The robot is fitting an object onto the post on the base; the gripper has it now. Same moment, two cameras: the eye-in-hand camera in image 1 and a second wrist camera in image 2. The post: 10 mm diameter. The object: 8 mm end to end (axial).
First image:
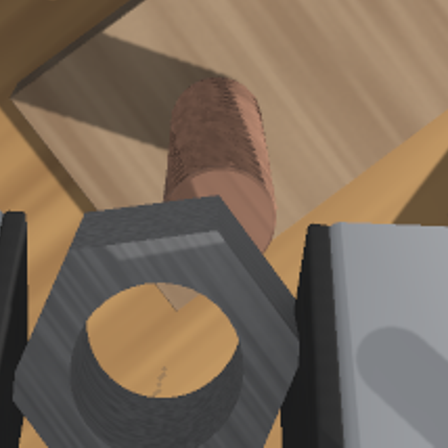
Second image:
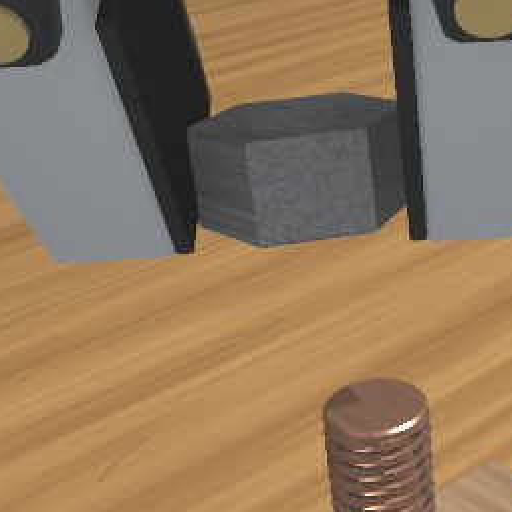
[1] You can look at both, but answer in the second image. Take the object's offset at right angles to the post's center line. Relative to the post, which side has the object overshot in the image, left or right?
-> Left

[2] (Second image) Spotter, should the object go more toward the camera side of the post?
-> Yes

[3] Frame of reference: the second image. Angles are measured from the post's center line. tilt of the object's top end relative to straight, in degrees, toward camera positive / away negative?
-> -6°

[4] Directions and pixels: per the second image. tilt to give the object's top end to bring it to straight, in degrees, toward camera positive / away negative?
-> +6°
